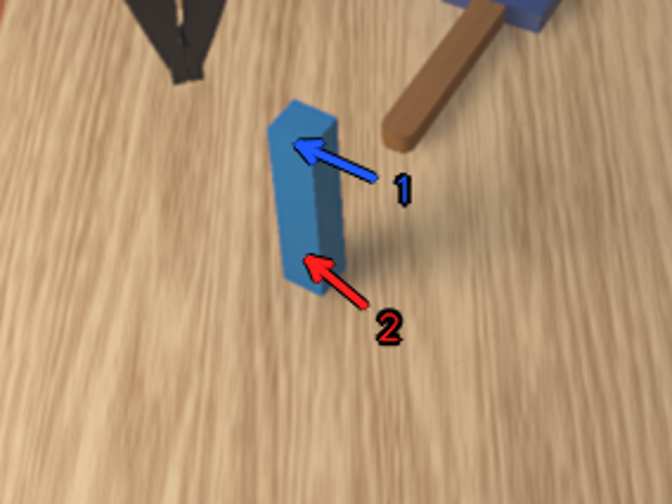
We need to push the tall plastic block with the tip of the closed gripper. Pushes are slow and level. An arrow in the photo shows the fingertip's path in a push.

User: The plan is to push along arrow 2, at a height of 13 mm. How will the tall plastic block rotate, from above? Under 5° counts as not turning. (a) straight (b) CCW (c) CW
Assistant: c
